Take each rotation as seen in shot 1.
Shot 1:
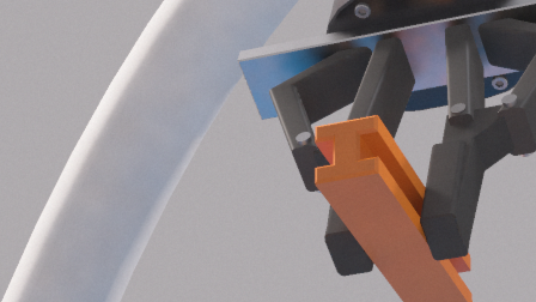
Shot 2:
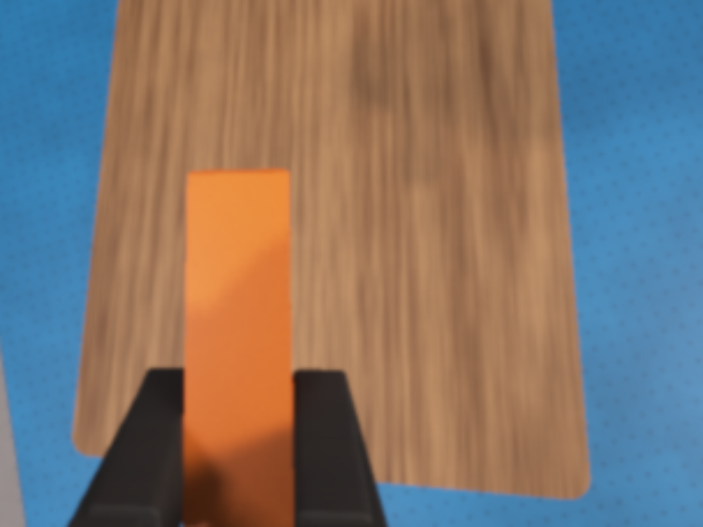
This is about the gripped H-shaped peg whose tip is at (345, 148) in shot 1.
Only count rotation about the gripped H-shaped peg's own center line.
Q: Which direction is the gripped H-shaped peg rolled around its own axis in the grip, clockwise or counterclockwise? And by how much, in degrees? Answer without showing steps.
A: 0°
